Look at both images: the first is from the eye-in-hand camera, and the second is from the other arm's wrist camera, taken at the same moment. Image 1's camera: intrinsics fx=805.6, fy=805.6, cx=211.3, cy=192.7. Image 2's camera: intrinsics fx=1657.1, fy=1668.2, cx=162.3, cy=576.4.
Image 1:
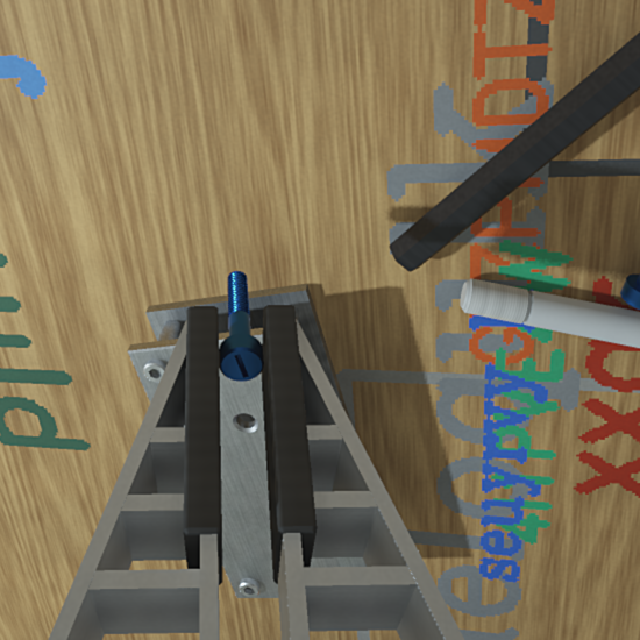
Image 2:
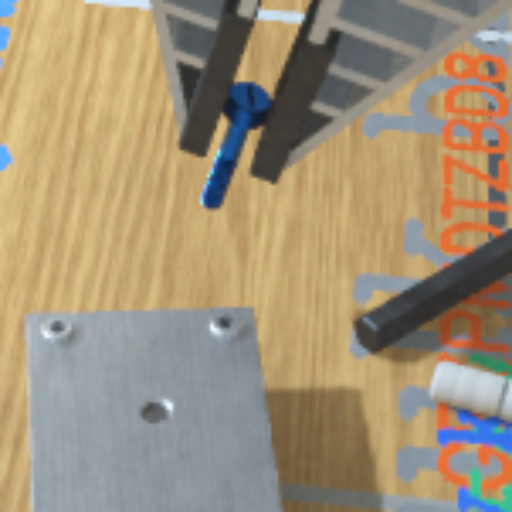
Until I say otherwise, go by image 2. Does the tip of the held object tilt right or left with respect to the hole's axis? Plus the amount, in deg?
left, 12°
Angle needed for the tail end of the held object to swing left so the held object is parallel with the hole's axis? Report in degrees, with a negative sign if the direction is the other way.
12
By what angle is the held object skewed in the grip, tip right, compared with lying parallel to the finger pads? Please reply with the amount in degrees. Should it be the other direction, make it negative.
0
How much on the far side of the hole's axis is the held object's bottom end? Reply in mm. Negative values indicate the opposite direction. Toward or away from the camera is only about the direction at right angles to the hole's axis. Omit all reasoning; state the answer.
43.9
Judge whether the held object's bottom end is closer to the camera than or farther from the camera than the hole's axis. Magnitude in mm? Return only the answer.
farther, 43.9 mm
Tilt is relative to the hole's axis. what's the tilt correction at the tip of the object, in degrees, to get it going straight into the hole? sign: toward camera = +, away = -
+3°
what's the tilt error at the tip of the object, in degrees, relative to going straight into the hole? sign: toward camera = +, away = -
-3°
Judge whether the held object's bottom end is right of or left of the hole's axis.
right
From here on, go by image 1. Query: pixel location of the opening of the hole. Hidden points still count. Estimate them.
(245, 423)
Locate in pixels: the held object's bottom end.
(237, 278)
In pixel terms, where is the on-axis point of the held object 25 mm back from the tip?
(241, 365)
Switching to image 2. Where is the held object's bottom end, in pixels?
(211, 202)
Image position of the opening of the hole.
(155, 410)
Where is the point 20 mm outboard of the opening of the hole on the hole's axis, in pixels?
(159, 324)
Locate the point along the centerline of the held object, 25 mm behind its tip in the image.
(250, 96)
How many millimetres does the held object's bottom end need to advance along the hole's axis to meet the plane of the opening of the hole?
6.6 mm
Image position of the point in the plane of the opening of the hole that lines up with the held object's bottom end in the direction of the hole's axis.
(209, 230)
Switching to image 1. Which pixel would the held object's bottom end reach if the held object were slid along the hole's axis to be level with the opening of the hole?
(243, 260)
